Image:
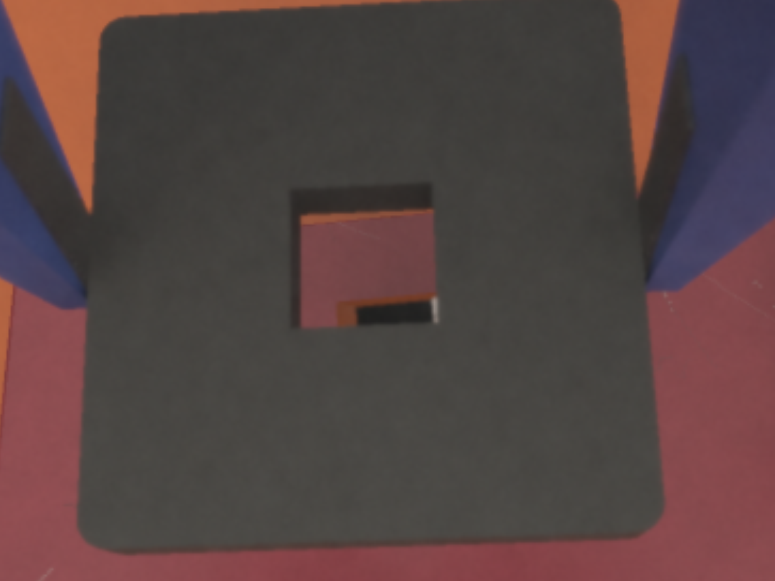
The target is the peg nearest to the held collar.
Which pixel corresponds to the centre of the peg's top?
(397, 336)

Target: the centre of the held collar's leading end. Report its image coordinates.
(368, 277)

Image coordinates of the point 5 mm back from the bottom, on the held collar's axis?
(364, 262)

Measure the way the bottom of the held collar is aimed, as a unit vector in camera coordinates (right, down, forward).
[0.07, 0.33, 0.94]

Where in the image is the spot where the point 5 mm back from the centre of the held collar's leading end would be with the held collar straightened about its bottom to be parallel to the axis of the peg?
(365, 246)

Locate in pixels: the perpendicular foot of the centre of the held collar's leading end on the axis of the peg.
(390, 273)

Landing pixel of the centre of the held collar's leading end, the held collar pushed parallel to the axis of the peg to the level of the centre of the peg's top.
(376, 340)

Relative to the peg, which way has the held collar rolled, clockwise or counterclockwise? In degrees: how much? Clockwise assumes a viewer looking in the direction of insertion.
clockwise, 4°

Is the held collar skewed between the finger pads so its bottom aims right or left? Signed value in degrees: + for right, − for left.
1

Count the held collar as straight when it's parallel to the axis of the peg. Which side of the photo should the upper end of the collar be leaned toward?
The right.

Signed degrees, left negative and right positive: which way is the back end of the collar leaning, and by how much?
-2°

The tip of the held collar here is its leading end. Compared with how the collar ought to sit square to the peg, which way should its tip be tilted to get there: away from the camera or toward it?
Toward it

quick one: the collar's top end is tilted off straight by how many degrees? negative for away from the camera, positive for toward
+17°

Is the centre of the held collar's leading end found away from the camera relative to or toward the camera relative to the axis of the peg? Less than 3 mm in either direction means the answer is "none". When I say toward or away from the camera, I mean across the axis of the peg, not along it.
none
